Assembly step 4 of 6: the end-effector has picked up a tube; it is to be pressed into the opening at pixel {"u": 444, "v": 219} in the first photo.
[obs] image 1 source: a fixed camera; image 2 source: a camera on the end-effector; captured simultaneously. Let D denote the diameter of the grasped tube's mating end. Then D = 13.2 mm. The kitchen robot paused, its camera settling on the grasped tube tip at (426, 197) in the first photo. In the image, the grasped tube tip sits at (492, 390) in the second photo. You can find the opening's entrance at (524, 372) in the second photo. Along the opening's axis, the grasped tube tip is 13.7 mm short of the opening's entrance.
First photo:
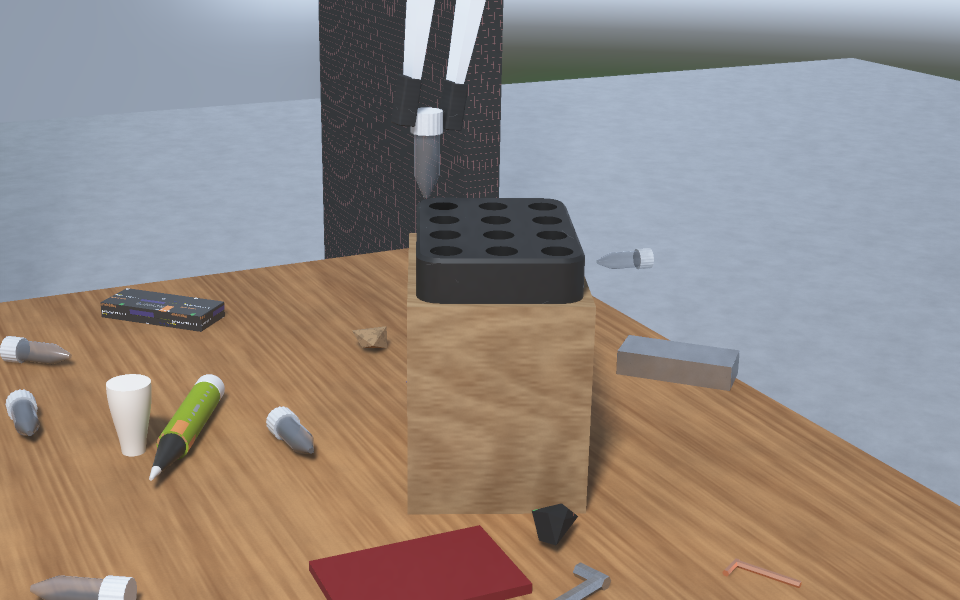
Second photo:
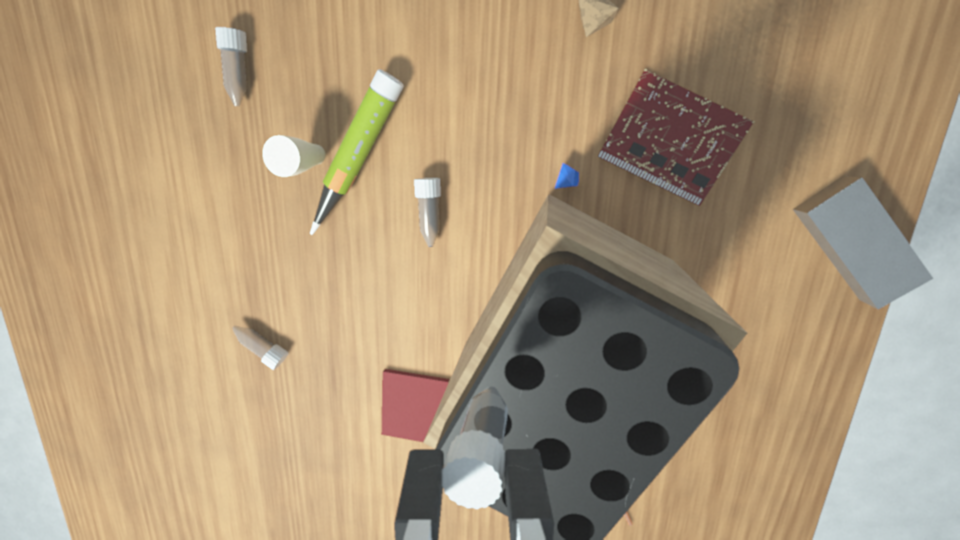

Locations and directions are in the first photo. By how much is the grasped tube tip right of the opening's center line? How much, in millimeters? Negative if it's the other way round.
-9.3

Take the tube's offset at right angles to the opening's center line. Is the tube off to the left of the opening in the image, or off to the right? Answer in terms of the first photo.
It's off to the left.

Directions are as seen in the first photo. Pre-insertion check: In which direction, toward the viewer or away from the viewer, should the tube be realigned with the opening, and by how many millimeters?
Away from the viewer, 5.3 mm

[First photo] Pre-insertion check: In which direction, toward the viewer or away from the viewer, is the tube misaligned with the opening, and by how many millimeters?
Toward the viewer, 5.3 mm

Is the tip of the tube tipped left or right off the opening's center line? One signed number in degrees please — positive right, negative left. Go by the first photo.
0
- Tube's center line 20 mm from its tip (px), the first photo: (426, 159)
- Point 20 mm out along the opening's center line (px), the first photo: (444, 182)
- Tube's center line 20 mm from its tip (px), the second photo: (484, 424)
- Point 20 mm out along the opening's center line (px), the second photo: (521, 402)
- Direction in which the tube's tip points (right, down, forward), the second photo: [0.16, -0.28, 0.95]
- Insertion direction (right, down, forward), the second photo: [0.16, -0.28, 0.95]
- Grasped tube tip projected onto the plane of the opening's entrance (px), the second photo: (497, 371)
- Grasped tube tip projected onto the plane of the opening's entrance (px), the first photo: (426, 222)

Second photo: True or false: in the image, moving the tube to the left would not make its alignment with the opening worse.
False

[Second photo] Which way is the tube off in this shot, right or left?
It's off to the left.
